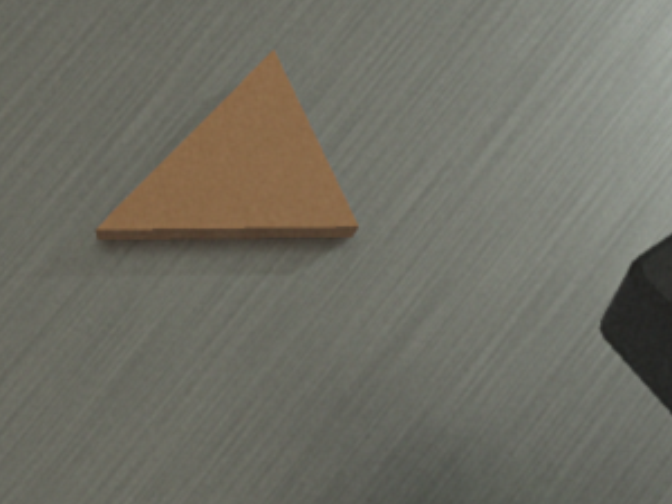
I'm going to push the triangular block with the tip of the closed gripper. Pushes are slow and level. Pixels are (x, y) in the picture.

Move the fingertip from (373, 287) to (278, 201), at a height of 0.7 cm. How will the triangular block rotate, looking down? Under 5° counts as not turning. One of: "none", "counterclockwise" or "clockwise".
counterclockwise
